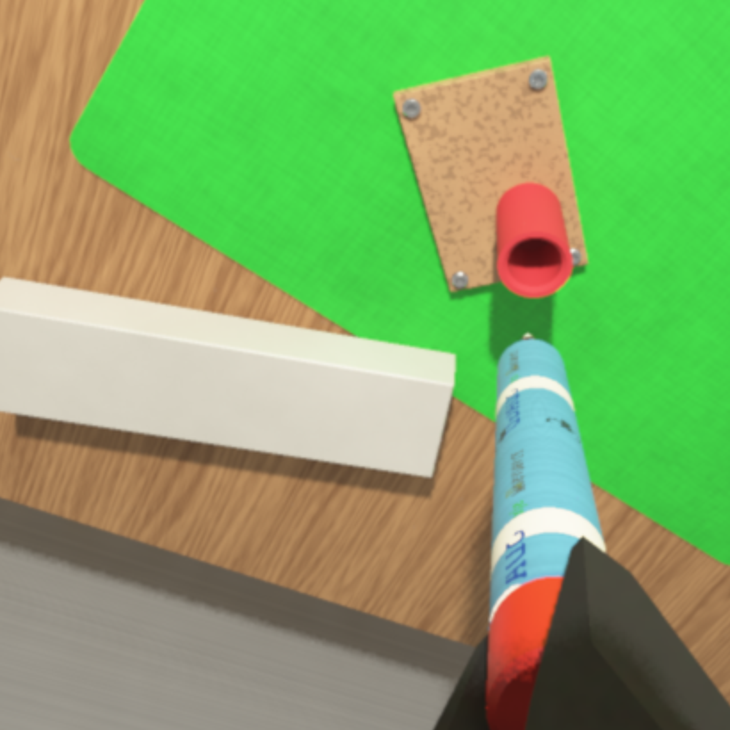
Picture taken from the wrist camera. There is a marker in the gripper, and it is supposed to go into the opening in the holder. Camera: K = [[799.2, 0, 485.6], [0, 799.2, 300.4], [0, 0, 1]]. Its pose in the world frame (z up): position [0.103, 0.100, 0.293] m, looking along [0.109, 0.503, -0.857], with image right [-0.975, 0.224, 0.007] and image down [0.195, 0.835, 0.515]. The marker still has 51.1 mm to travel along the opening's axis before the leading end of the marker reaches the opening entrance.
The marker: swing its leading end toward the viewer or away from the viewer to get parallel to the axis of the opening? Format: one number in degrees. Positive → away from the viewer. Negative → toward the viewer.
-17
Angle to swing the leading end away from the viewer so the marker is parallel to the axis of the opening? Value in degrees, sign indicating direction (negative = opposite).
-17
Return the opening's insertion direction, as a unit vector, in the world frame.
[0.00, 0.00, -1.00]
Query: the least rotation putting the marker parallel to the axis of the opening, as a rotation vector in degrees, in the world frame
[-17, 2, 0]
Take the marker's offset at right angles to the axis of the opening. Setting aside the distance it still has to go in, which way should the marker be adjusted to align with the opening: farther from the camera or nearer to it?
Farther
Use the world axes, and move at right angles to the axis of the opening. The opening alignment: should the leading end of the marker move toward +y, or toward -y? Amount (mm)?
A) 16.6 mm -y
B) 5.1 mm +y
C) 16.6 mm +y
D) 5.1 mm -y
B
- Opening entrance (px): (535,265)
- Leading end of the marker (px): (527,337)
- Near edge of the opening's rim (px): (532,240)
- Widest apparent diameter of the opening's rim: 55 px
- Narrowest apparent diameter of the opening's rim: 48 px
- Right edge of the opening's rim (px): (562,262)
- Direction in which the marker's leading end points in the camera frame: [0.02, -0.24, 0.97]
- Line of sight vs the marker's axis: 16°
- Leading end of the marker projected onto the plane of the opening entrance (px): (520,254)
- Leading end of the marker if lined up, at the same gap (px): (545,348)
